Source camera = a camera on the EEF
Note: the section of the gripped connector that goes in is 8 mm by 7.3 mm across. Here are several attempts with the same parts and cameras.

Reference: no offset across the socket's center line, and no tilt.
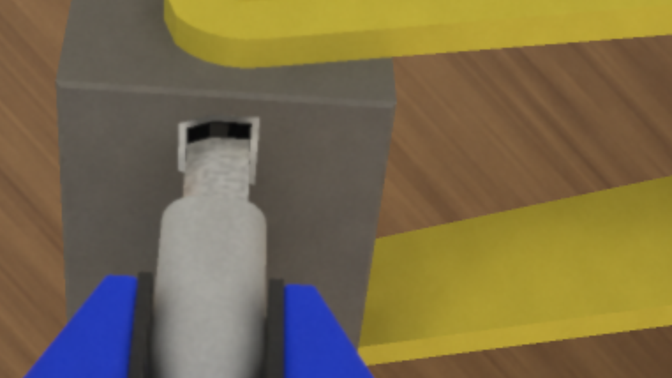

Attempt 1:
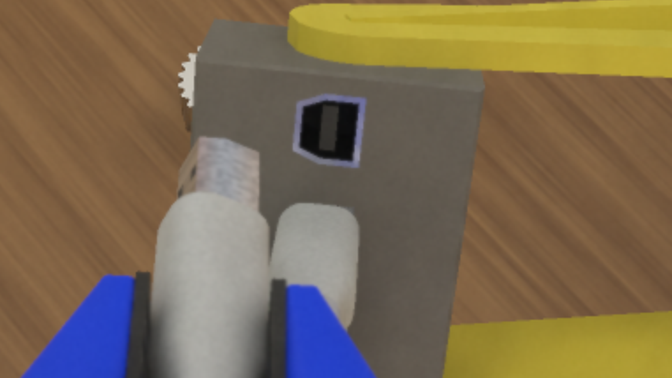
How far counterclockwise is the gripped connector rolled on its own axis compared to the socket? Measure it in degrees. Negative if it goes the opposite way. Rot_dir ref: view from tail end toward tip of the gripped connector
-24
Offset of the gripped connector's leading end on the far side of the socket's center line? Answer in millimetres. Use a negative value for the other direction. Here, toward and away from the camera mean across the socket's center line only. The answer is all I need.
-2
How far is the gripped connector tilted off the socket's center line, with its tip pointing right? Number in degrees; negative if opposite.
-8
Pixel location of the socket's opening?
(328,129)

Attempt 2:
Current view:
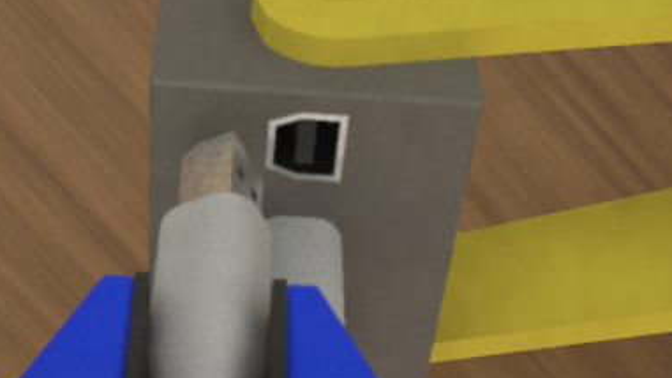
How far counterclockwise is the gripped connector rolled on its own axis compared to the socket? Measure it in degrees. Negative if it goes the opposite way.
29
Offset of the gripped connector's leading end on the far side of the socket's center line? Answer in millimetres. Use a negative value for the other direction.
-1
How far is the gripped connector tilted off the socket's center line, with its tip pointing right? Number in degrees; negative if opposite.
0
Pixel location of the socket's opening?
(305,146)

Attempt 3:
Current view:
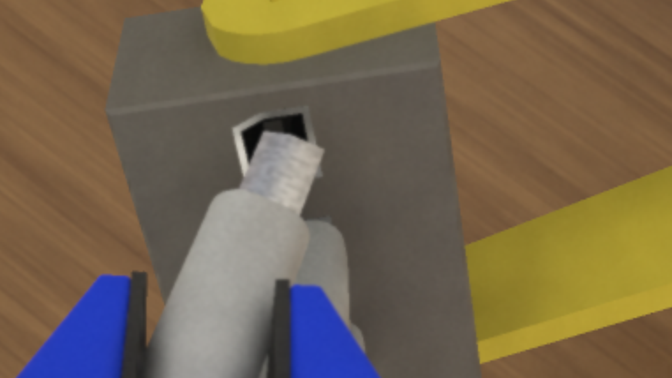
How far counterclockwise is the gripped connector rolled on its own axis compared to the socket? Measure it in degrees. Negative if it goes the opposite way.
-30
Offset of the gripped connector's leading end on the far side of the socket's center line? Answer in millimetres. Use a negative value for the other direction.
-1
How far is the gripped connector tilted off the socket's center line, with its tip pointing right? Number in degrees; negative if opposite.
14
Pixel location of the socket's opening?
(276,147)

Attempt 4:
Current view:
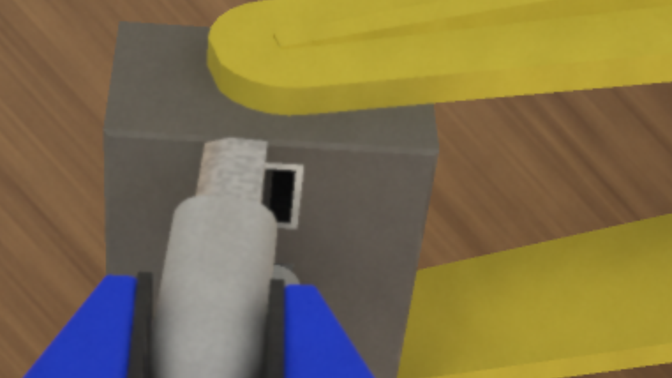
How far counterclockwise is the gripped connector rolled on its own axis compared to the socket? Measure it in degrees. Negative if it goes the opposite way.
0
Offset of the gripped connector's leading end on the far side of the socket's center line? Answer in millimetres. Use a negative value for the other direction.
-5
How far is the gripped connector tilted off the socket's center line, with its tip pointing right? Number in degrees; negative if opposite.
4
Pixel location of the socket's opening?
(261,195)

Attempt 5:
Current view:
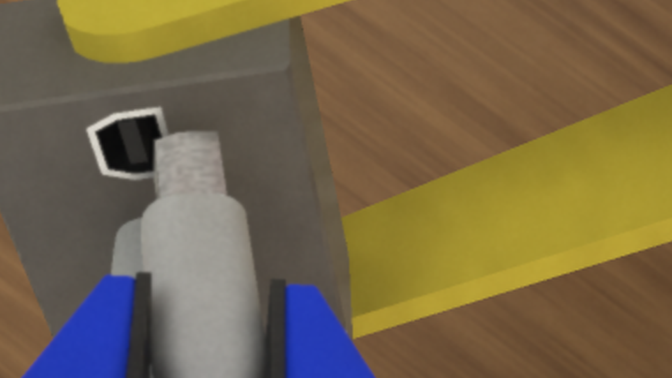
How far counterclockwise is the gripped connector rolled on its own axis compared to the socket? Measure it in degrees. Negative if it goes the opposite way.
-14
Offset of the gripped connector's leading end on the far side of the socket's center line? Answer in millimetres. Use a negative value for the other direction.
-2
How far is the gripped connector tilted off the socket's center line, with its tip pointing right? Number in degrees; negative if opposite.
-7
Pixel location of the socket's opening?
(132,146)

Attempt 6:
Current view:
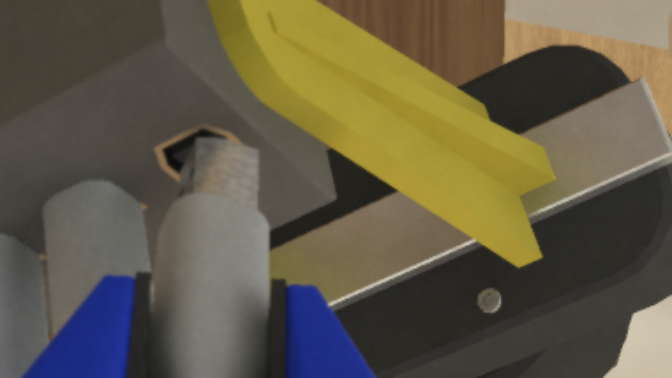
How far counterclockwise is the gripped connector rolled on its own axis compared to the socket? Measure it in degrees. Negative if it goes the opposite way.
35
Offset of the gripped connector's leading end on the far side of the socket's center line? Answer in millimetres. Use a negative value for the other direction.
-2
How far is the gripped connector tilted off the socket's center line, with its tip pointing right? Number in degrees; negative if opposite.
8
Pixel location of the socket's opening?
(199,153)

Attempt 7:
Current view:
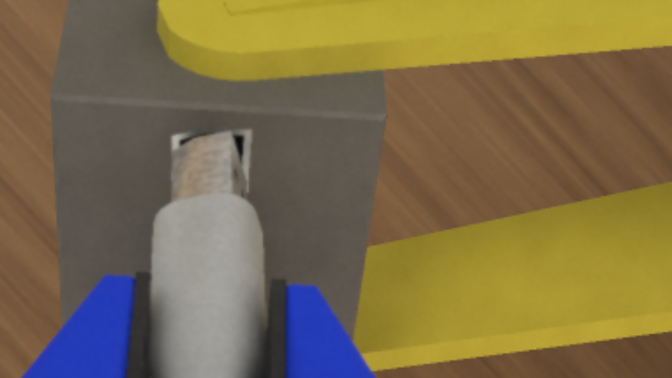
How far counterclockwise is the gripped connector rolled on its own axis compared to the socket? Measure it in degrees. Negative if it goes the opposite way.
17
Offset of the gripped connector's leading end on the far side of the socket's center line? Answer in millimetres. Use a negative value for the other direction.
-3
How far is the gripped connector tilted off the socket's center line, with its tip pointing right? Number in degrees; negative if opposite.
-2
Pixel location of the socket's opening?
(210,160)
